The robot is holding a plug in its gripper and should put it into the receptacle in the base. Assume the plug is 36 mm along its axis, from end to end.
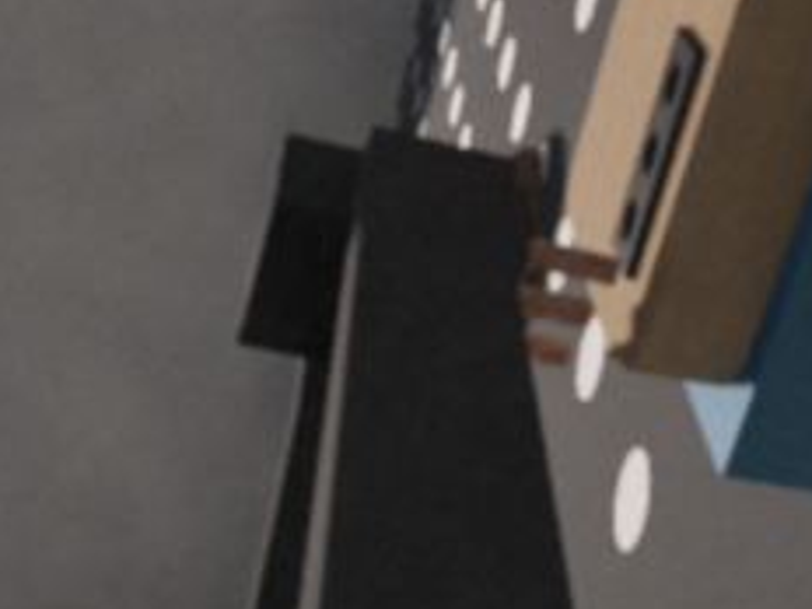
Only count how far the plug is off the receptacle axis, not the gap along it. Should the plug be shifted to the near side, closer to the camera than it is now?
Yes
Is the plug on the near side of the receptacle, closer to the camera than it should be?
No
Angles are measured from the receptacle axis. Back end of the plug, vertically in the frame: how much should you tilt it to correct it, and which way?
2°, down
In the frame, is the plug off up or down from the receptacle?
down
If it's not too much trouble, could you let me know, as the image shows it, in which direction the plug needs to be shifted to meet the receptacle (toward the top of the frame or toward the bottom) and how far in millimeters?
Toward the top of the frame, 18.3 mm
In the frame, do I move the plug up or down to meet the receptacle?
up
